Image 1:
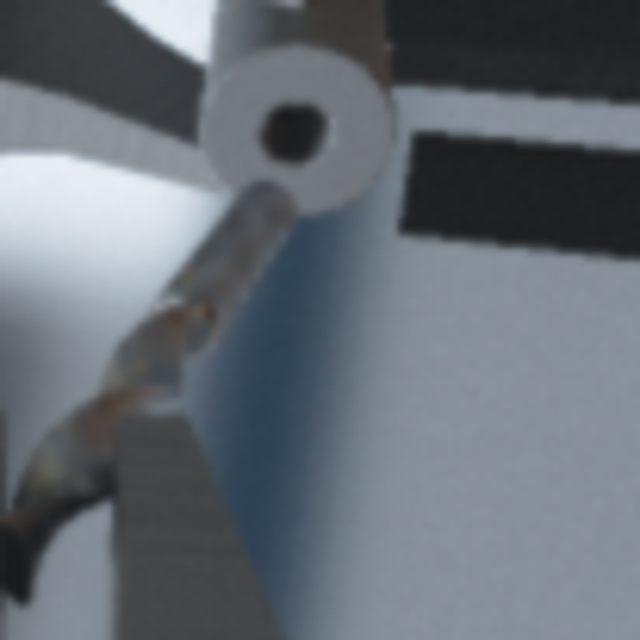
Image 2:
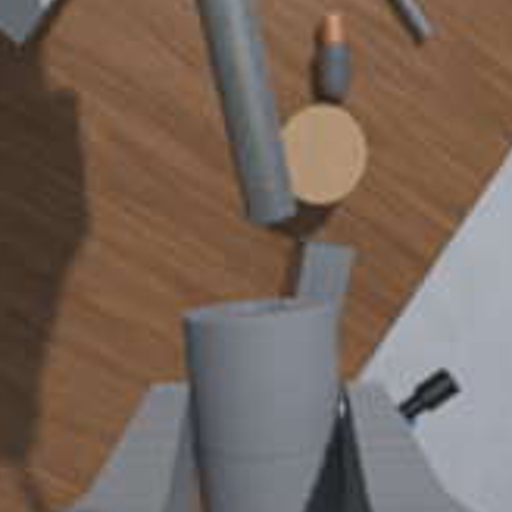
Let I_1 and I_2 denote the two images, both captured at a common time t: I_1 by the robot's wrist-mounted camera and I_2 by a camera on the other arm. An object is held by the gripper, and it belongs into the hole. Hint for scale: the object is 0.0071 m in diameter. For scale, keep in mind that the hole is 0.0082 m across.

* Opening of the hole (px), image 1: [296, 134]
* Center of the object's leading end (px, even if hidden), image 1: [267, 209]
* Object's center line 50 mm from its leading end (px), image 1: [120, 410]
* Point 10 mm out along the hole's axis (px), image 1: [296, 177]
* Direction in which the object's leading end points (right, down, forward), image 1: [0.36, -0.42, 0.83]
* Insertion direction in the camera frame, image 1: [0.13, -0.61, 0.78]
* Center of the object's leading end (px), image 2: [272, 218]
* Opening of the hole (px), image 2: [257, 307]
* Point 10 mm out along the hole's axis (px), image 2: [251, 238]
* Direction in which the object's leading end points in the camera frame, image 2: [0.21, 0.87, 0.45]
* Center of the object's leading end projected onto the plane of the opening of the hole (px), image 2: [279, 307]
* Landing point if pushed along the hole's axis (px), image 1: [269, 153]
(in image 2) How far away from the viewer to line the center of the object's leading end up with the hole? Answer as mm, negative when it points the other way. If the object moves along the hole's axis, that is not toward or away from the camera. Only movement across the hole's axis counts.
3
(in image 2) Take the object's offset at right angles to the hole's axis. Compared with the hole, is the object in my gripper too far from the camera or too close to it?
It's too close to the camera.
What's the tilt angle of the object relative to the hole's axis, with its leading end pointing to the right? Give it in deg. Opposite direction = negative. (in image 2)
8
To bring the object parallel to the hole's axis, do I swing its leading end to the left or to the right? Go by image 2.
Left
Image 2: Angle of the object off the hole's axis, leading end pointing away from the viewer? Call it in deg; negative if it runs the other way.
15
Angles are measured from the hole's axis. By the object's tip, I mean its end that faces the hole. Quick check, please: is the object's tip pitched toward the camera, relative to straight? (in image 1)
No
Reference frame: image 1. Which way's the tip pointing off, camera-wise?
Away from the camera.
